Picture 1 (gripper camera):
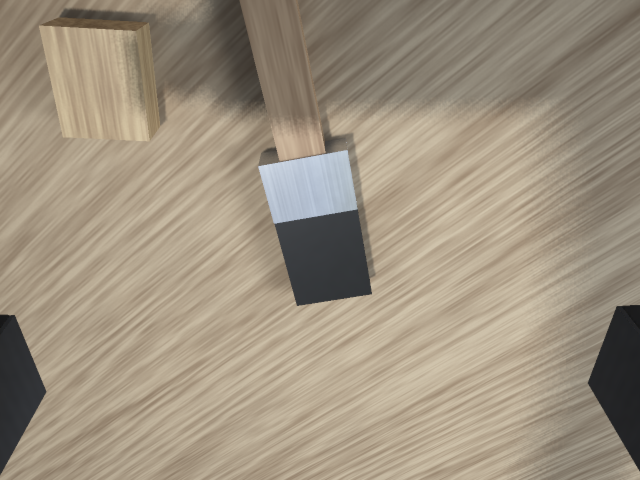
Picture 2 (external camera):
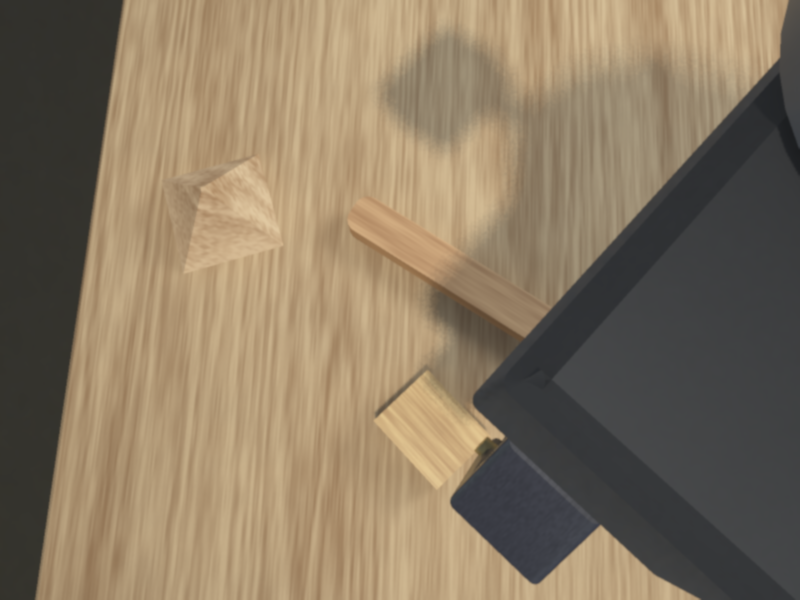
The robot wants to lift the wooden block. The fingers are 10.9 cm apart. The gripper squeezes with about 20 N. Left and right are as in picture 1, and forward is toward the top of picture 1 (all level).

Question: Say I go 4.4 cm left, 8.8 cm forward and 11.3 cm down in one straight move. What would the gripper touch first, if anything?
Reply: Nothing
